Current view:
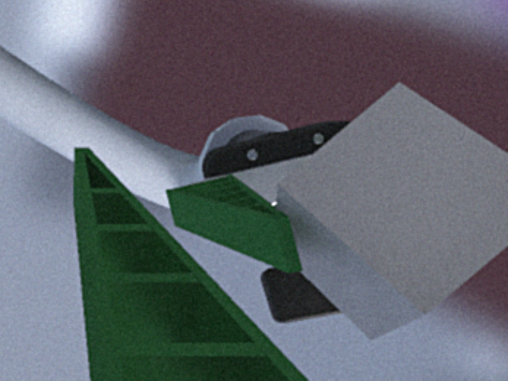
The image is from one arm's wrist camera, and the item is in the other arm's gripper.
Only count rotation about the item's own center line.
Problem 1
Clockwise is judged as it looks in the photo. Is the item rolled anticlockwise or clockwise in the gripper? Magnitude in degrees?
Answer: 27.3 degrees anticlockwise
